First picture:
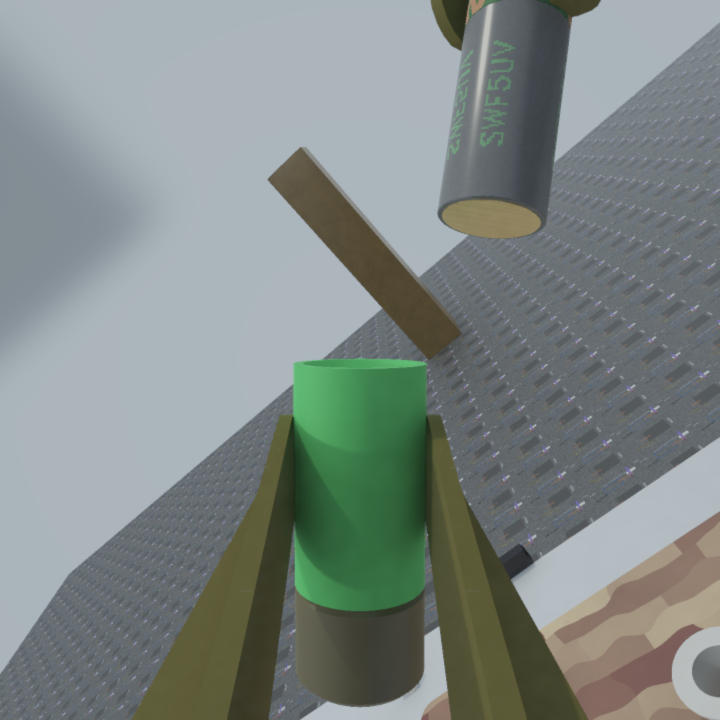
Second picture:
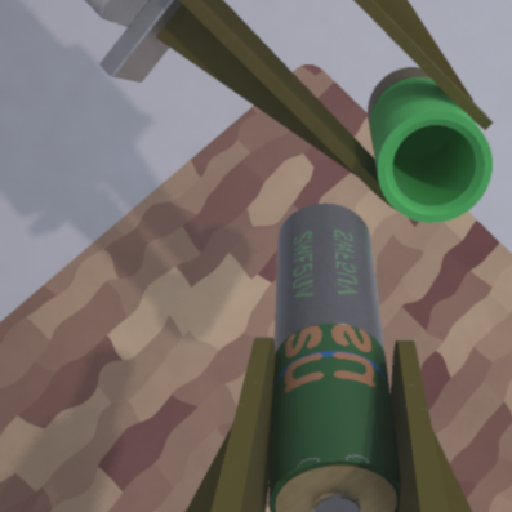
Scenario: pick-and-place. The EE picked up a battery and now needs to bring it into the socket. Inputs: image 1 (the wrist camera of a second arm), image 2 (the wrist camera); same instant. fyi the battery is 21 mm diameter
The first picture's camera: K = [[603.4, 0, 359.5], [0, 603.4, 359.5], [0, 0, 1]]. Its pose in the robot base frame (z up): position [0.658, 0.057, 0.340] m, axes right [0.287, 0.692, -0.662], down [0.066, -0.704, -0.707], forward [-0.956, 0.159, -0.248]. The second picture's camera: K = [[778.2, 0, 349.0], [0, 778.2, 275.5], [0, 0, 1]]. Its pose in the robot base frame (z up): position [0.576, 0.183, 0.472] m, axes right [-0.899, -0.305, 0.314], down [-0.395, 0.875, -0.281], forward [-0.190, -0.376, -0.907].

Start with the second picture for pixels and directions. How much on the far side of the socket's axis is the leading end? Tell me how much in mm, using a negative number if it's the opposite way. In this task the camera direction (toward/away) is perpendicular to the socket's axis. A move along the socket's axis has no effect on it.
3
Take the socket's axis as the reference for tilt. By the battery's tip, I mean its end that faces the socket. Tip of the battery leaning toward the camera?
Yes
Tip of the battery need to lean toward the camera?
No
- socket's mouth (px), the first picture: [360, 363]
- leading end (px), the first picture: [490, 220]
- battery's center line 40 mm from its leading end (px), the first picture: [516, 34]
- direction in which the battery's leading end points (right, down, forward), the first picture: [-0.16, 0.98, -0.13]
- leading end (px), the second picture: [324, 241]
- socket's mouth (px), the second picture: [435, 168]
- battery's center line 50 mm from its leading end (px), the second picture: [331, 407]
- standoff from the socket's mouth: 29 mm
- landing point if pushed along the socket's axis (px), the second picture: [325, 201]
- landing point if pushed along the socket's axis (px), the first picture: [488, 368]
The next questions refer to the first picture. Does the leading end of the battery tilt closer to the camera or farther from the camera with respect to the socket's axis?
closer
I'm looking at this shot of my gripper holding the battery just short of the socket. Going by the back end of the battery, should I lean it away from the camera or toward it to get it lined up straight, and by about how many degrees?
Toward the camera, 12°
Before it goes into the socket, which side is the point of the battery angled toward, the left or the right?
It's angled toward the left.
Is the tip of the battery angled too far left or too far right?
Too far left
